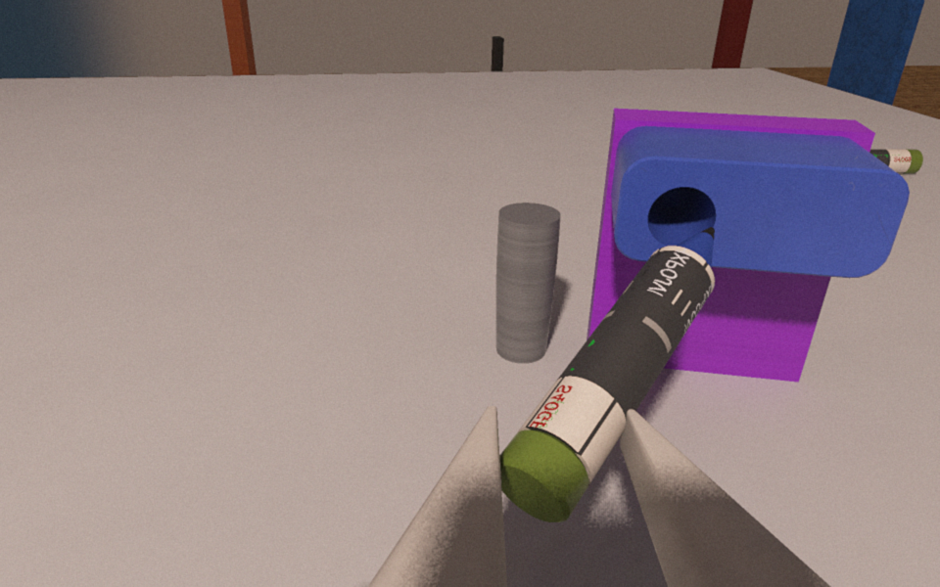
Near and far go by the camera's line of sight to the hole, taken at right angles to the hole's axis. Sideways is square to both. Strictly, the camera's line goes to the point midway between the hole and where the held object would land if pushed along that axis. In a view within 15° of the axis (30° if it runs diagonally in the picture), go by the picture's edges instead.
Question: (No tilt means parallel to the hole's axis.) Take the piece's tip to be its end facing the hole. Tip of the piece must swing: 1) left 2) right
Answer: 1
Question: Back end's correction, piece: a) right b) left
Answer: a
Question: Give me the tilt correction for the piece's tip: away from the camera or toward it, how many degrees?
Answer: Away from the camera, 2.0°
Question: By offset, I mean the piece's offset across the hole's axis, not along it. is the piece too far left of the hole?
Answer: no
